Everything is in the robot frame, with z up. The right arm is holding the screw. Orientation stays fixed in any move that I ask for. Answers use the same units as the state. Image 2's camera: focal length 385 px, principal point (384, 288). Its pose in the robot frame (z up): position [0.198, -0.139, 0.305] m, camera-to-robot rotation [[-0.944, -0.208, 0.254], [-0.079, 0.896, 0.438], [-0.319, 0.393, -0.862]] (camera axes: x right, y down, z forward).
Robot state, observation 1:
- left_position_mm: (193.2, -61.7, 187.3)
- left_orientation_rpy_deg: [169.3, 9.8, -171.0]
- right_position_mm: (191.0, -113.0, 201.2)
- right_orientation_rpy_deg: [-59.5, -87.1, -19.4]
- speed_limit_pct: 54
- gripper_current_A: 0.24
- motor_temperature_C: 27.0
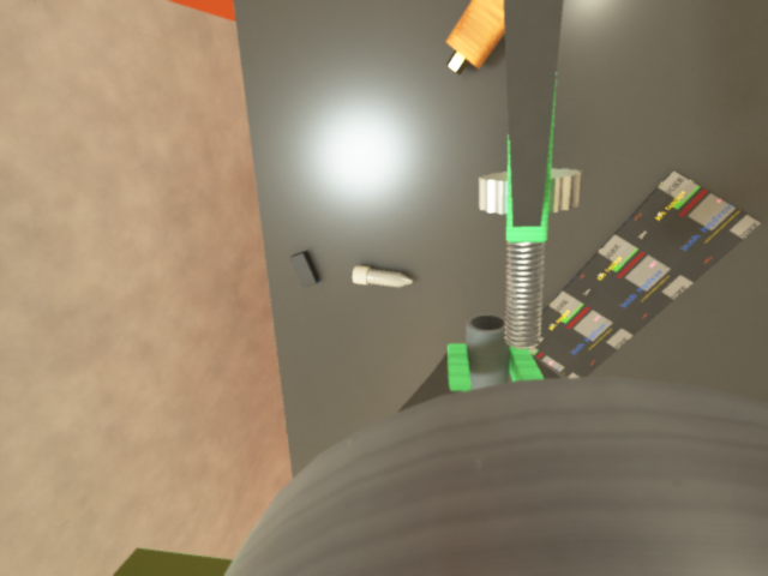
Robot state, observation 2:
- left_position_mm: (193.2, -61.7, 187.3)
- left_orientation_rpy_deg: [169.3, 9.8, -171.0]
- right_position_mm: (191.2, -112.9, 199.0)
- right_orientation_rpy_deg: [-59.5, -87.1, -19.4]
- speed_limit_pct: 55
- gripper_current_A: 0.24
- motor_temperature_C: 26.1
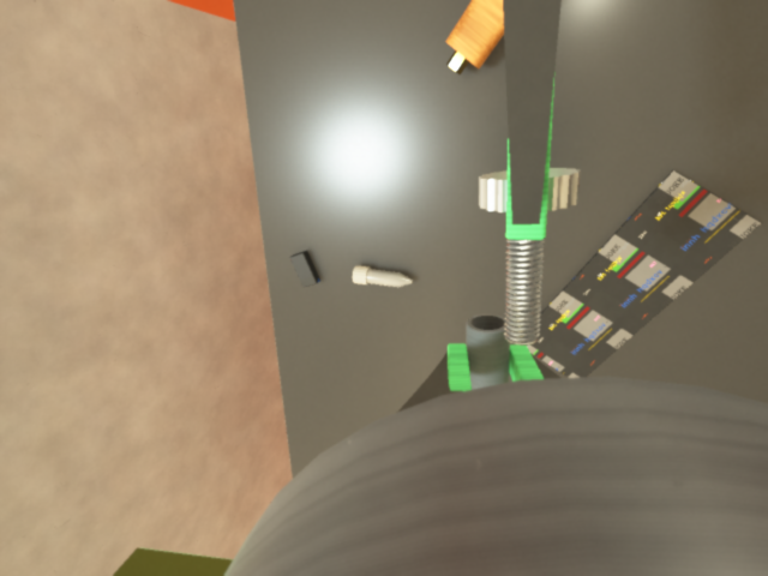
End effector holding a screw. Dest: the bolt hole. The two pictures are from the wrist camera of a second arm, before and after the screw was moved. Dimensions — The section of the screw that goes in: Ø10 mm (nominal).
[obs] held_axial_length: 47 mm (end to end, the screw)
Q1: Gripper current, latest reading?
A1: 0.24 A
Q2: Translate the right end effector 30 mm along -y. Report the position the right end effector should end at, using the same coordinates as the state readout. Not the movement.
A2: (191.2, -142.9, 199.0)
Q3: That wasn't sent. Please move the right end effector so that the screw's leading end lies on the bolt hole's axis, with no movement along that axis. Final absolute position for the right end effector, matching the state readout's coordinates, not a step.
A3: (201.4, -110.6, 189.8)
